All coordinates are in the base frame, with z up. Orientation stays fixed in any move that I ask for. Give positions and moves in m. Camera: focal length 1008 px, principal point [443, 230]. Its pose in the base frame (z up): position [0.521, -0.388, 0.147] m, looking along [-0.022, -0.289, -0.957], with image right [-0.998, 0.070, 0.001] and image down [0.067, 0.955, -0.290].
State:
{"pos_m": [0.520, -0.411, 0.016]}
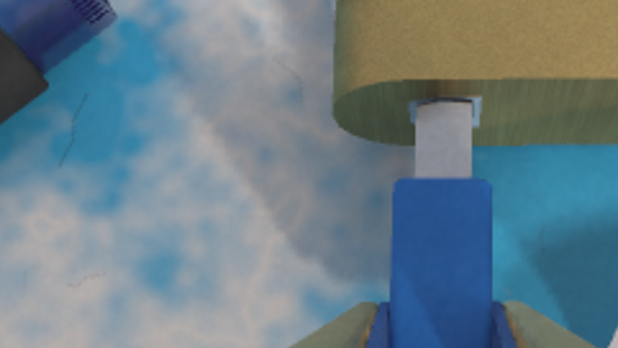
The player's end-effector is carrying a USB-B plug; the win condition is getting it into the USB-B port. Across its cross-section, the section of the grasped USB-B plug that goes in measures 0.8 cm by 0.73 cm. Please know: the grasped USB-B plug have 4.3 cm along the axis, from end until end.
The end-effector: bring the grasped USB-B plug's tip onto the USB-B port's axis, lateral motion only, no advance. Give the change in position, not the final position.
[0.000, 0.000, -0.003]
